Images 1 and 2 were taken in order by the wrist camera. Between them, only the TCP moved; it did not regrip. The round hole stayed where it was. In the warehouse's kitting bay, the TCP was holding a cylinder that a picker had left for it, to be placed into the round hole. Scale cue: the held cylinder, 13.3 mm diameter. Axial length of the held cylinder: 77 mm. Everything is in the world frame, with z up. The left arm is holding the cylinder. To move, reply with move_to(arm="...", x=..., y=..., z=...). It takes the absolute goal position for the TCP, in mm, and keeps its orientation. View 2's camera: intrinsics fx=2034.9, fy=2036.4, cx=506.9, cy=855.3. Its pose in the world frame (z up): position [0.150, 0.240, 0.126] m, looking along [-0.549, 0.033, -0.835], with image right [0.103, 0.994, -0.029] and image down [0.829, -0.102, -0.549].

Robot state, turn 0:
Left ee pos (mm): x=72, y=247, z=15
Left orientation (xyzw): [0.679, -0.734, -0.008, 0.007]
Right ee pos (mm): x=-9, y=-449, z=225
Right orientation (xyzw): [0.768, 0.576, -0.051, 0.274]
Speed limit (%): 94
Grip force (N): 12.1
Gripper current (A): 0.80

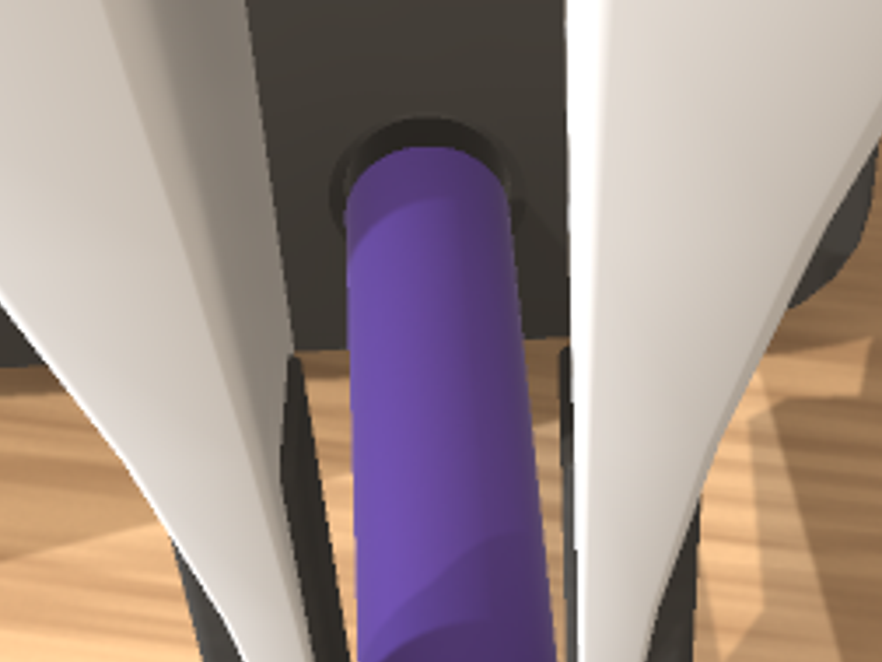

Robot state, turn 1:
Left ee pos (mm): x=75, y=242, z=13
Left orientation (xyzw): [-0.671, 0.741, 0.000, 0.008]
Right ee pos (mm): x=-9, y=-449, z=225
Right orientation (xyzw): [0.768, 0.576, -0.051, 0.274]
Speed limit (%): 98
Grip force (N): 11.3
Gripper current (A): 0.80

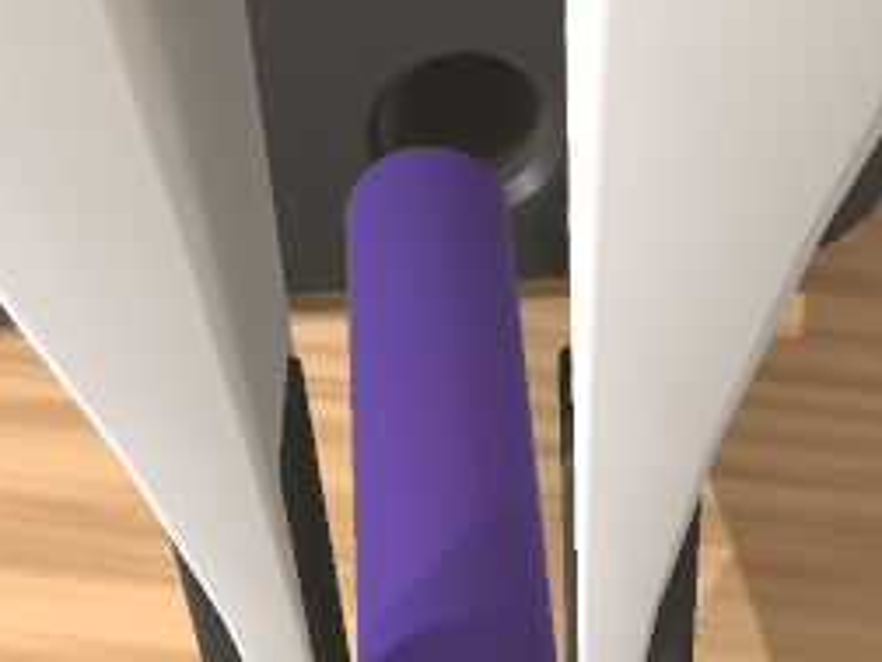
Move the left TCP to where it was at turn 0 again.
move_to(arm="left", x=72, y=247, z=15)
